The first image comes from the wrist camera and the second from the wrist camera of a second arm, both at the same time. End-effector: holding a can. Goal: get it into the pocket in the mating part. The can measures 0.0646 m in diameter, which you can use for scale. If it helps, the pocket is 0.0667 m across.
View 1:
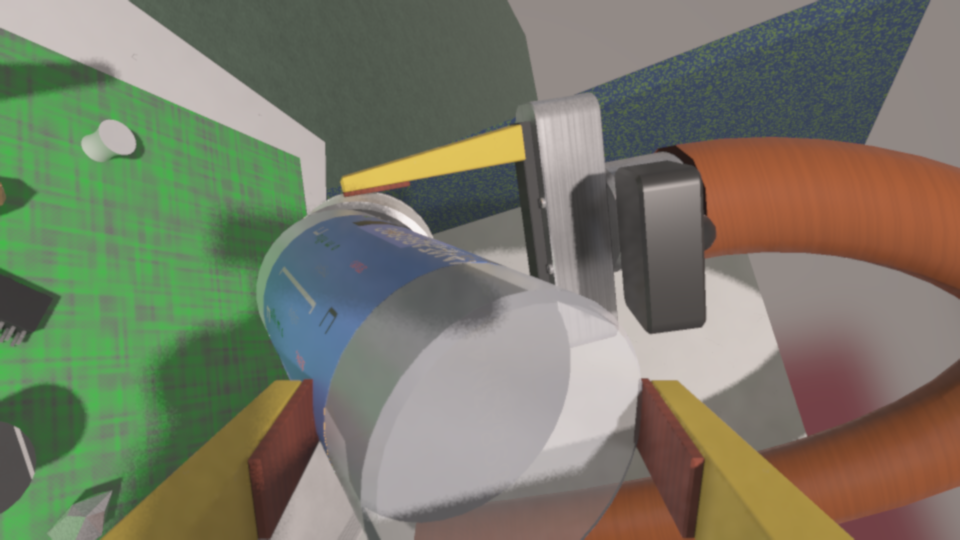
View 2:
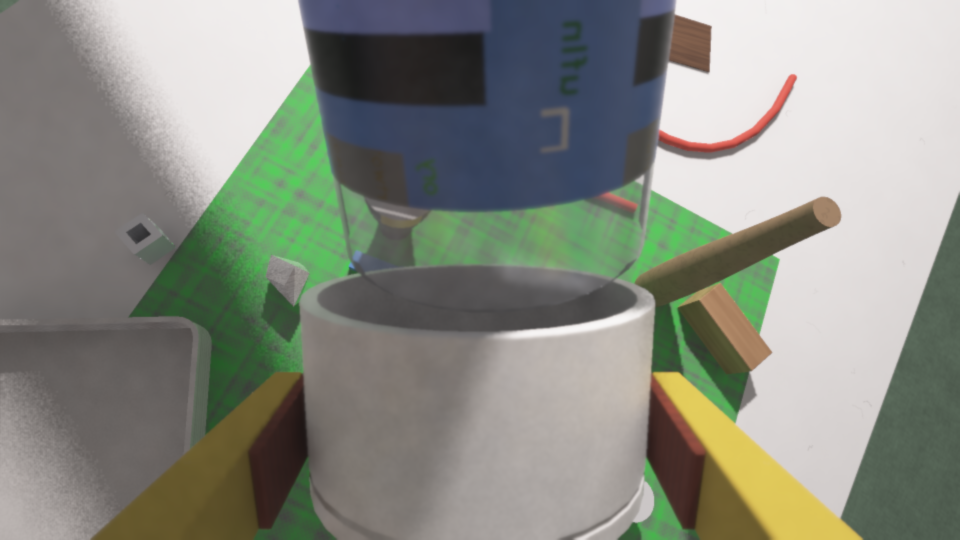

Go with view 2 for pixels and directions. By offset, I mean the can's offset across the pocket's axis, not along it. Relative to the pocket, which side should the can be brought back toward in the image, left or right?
Left
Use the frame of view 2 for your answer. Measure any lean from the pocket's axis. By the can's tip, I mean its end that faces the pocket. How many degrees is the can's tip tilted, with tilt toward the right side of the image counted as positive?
2°
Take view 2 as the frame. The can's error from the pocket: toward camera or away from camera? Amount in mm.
Away from camera, 6.5 mm.
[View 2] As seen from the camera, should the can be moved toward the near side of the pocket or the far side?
near
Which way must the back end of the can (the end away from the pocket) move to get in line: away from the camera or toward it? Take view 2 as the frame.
Away from the camera
